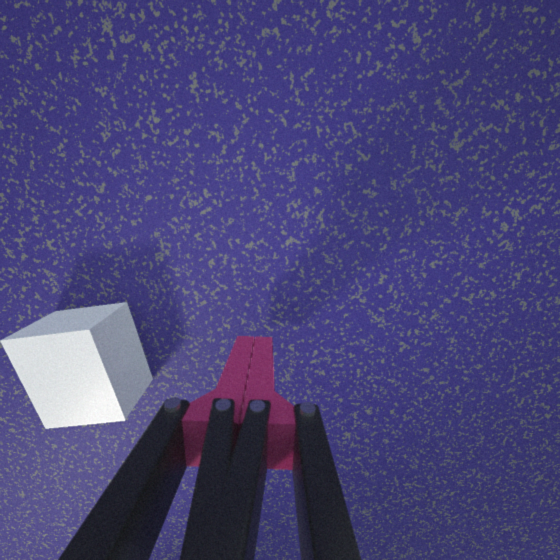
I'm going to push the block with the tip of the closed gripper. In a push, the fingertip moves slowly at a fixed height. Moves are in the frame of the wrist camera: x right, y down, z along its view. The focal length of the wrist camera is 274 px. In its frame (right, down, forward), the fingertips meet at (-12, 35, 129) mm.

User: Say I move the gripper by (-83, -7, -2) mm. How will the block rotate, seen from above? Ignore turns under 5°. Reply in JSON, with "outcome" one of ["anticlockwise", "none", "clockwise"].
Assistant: {"outcome": "anticlockwise"}

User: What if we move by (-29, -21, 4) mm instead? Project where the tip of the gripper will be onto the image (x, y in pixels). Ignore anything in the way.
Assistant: (195, 308)

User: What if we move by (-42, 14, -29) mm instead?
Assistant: (131, 411)

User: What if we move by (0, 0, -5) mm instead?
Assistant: (253, 356)
